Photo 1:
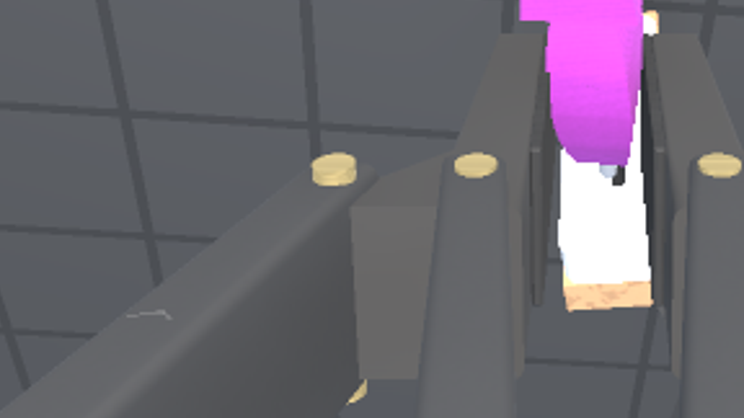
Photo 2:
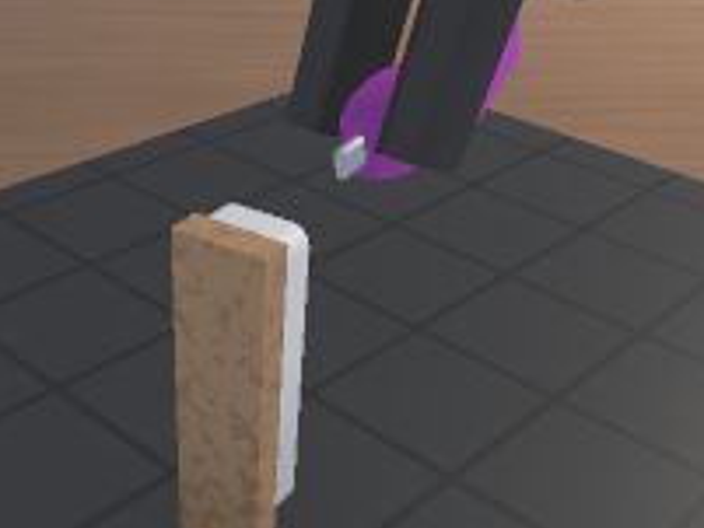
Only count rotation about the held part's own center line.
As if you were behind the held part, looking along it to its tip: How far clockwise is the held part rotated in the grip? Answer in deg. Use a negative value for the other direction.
8
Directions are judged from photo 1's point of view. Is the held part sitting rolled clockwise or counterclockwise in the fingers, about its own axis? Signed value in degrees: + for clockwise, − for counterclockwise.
8
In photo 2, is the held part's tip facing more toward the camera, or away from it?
Toward
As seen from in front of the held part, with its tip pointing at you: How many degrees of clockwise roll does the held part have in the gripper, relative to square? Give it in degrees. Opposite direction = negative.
-8
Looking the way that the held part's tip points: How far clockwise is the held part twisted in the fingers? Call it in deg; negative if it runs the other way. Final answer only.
8
